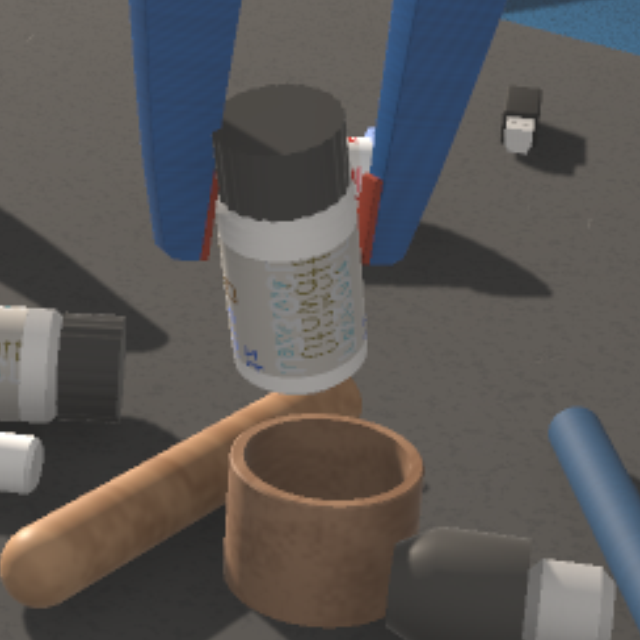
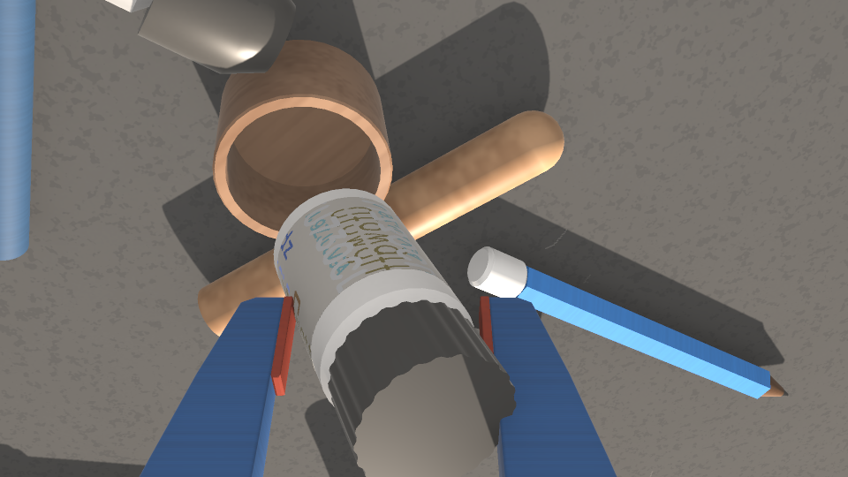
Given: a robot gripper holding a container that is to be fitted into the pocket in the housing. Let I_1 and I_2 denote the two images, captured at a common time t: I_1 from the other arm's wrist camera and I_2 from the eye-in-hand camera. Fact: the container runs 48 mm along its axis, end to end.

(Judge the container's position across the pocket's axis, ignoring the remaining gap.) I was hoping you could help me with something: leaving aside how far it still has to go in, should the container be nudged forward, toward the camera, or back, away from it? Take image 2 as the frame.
forward
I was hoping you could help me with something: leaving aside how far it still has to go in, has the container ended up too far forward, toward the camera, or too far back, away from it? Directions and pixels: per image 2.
back
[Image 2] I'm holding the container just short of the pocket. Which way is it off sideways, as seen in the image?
Right.
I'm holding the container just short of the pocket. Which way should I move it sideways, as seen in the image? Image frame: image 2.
Left.
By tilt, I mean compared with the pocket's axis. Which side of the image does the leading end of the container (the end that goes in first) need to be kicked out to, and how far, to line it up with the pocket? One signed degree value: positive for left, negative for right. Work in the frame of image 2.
-12.7°
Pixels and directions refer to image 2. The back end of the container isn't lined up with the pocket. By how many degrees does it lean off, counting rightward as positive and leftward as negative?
+12.7°
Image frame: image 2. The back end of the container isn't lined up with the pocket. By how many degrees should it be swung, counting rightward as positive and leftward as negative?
-12.7°
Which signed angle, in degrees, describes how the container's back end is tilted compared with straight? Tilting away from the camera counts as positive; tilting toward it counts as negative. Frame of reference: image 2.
-9.5°
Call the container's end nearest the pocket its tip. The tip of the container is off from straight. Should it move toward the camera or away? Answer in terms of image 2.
toward
